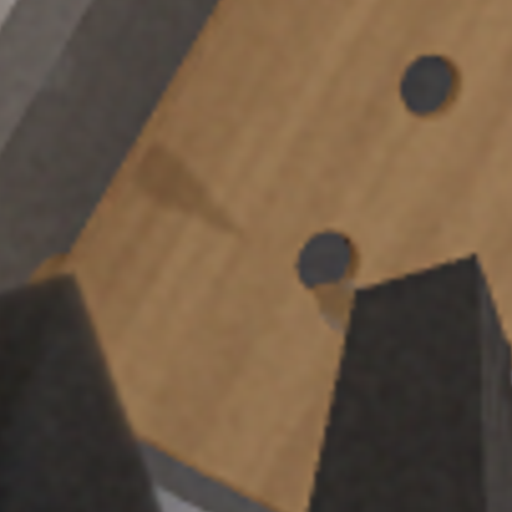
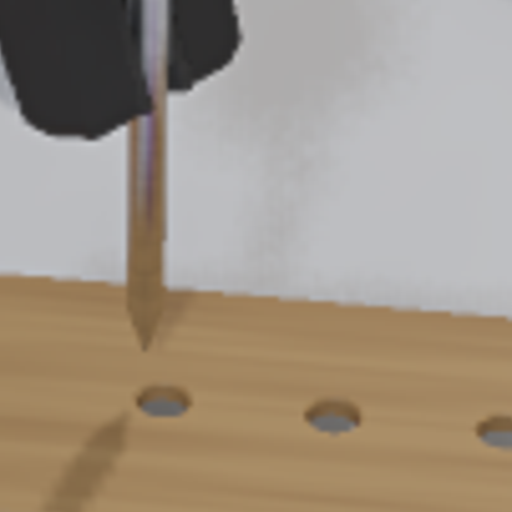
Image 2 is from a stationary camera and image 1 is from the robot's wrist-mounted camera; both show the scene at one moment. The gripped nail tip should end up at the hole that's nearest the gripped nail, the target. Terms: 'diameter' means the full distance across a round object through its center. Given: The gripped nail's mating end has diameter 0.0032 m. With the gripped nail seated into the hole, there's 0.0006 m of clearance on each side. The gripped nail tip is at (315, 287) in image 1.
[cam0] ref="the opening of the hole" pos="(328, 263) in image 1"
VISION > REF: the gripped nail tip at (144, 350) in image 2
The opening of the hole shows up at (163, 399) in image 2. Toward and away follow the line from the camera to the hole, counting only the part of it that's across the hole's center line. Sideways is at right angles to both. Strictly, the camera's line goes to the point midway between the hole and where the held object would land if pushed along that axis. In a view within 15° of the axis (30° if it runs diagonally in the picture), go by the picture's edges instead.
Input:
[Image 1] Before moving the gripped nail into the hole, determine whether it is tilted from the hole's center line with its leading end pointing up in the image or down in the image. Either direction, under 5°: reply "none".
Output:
none
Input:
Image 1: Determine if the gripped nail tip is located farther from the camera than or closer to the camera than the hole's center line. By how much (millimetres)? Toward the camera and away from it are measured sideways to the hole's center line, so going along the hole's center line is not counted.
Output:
closer, 1.6 mm
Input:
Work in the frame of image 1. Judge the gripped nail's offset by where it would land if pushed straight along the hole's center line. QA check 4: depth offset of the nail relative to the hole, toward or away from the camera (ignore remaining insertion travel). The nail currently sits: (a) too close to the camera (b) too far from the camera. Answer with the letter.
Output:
a
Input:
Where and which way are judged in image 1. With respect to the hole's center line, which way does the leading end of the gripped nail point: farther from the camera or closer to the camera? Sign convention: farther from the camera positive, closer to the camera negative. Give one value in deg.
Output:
-2.1
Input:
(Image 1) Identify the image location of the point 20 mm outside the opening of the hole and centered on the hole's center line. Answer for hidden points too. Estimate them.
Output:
(441, 326)
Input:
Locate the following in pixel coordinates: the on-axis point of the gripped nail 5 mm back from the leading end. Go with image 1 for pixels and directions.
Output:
(343, 305)
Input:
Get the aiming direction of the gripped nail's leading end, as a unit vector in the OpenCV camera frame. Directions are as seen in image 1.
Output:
[-0.41, -0.13, 0.90]
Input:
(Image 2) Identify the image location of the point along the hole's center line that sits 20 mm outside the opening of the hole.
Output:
(172, 205)
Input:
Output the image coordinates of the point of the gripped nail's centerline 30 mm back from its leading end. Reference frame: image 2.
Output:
(148, 61)
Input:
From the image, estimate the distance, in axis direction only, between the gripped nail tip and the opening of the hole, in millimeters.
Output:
3.7 mm
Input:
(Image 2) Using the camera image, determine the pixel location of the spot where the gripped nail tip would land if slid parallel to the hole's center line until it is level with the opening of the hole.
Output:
(143, 385)
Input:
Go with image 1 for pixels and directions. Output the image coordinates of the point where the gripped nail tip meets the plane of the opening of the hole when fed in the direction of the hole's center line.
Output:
(296, 276)
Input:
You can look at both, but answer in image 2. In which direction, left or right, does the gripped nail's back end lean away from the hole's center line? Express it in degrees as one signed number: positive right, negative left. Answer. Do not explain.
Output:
-1.5
